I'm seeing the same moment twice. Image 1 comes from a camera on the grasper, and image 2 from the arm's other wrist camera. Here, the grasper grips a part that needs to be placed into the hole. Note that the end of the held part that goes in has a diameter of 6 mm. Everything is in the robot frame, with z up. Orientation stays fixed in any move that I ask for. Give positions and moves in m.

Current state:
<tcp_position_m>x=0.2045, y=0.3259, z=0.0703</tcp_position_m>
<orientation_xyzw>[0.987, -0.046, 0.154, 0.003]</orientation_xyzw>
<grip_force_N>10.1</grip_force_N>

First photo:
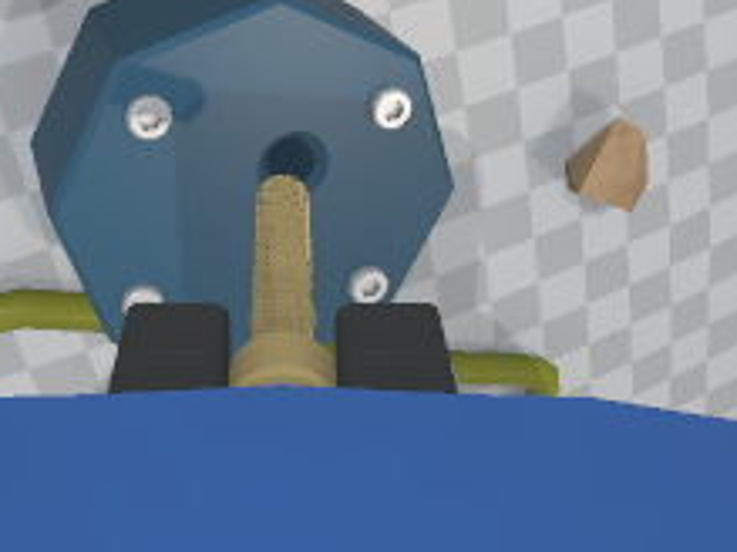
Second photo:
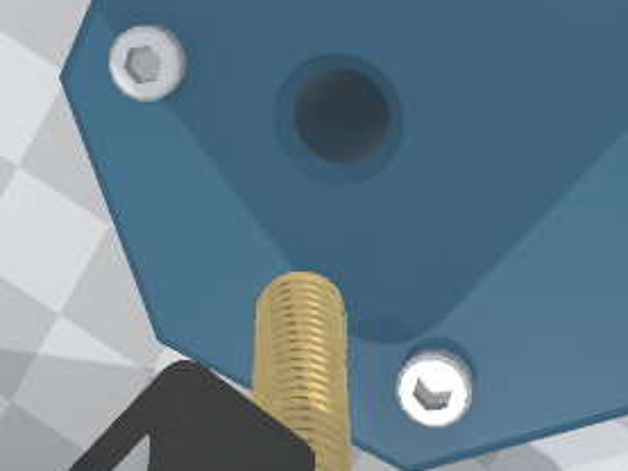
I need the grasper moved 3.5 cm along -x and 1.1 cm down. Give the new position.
x=0.1695, y=0.3259, z=0.0593
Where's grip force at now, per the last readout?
10.1 N
